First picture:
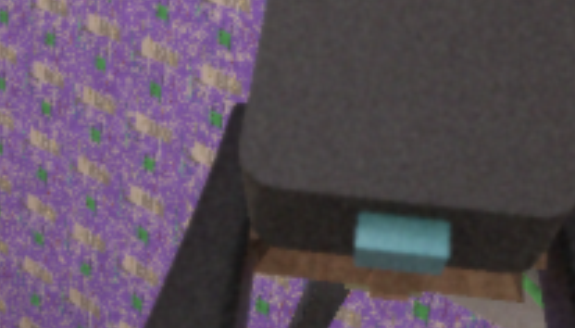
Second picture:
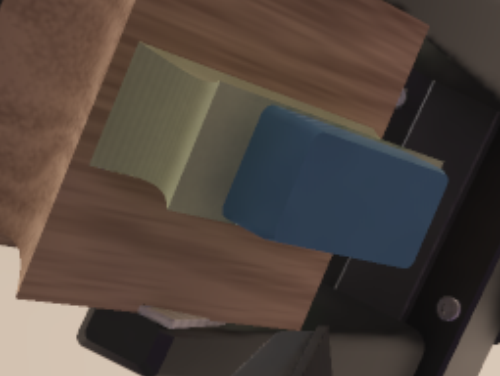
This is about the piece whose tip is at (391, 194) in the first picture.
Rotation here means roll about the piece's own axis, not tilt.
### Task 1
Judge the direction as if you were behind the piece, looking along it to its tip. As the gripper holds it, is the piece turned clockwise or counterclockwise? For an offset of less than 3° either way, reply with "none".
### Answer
clockwise

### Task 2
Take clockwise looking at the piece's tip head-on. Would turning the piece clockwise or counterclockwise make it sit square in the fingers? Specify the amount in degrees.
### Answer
clockwise, 4°

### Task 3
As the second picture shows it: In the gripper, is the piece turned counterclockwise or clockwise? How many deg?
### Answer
counterclockwise, 4°
